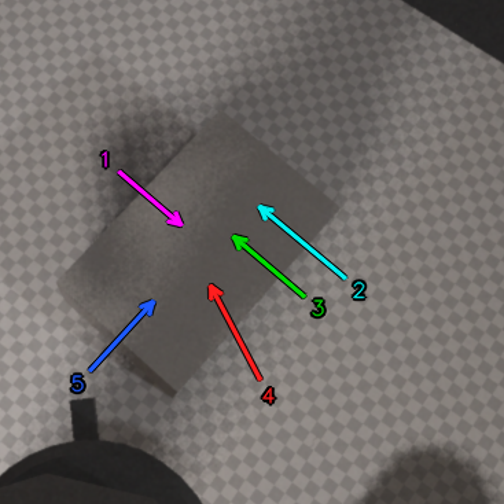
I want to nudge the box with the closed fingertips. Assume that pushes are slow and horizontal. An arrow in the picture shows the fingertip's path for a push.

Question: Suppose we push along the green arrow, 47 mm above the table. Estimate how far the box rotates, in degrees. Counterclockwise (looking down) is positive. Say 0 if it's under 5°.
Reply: 20
